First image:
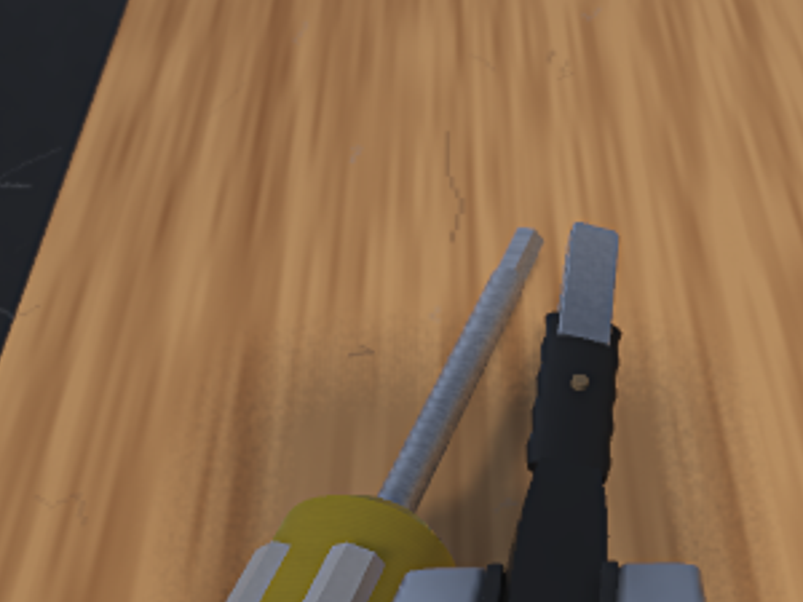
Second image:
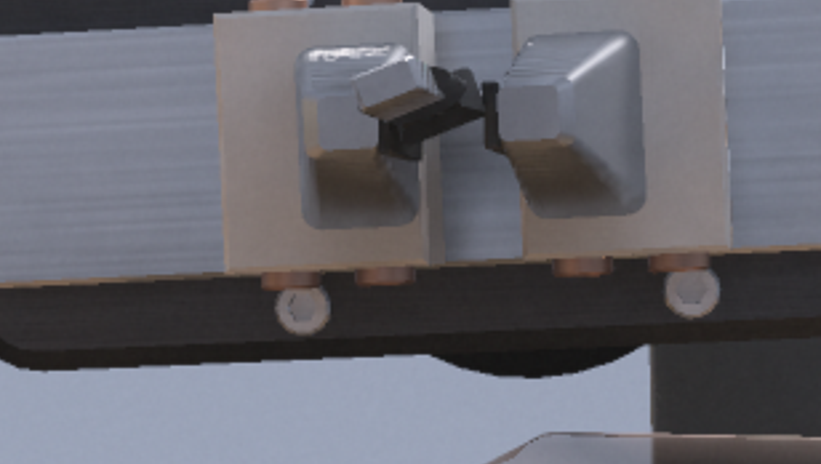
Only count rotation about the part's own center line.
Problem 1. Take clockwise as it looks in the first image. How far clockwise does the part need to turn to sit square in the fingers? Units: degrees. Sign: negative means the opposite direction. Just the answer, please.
-19

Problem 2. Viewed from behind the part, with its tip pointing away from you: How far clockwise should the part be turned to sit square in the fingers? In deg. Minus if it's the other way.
-19
